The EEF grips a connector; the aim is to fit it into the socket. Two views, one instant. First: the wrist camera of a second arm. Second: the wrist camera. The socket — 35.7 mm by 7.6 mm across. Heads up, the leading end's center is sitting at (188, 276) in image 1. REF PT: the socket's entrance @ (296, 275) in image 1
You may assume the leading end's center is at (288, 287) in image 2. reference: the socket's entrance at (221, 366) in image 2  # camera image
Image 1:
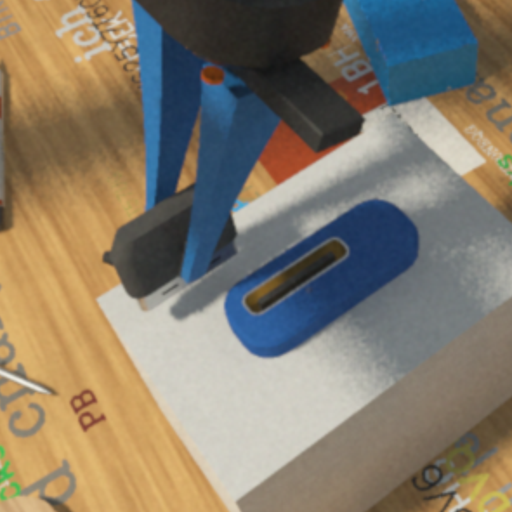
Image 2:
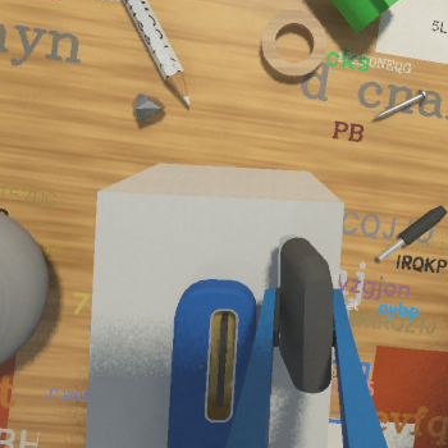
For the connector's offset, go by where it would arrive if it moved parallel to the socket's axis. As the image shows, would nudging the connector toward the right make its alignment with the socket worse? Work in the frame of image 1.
No
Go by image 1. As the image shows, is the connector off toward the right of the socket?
No
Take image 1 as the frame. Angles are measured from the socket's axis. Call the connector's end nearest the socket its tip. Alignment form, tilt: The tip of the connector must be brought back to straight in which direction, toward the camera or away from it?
The tip must be brought back 12° away from the camera.
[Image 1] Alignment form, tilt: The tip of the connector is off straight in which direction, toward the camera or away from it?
The tip is off straight by 12° toward the camera.
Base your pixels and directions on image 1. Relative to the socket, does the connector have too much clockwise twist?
No.
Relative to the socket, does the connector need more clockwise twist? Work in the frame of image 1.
Yes.
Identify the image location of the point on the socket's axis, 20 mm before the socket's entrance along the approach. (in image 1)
(289, 240)
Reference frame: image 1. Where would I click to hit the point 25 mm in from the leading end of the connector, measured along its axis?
(167, 219)
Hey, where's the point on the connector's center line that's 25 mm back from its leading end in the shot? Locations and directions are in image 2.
(314, 330)
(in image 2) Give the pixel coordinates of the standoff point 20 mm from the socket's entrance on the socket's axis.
(216, 407)
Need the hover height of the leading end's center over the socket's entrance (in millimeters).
1.9 mm
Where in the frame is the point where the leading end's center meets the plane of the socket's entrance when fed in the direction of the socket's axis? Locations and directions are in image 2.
(288, 285)
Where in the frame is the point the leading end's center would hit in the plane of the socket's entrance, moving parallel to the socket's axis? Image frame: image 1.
(189, 279)
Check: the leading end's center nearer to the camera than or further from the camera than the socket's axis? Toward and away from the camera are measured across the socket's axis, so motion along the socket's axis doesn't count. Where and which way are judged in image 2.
Nearer
